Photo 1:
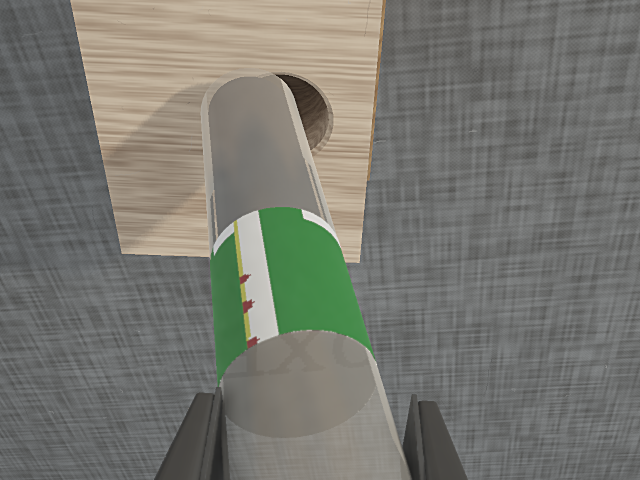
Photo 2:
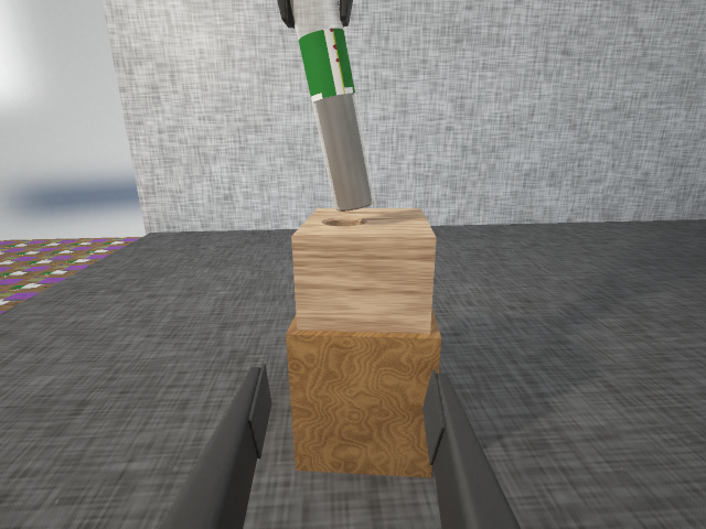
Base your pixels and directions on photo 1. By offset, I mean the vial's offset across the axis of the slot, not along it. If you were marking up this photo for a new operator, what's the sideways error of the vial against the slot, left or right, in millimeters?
Left, 9 mm
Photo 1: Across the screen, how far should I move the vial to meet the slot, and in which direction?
9 mm to the right
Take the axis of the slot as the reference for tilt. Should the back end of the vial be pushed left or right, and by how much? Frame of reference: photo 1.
Left, 11°
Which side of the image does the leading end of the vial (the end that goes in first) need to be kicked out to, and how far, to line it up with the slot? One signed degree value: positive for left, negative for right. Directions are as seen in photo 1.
-11°
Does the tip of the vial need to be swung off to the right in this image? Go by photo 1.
Yes.
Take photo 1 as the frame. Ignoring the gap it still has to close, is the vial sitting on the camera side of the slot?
Yes
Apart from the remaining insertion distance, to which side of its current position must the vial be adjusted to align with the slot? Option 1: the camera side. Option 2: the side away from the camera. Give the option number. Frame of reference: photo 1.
2
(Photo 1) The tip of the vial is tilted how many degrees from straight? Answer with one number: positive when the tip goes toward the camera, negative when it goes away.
-3°
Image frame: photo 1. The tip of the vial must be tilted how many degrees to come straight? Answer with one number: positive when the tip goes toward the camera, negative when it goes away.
+3°
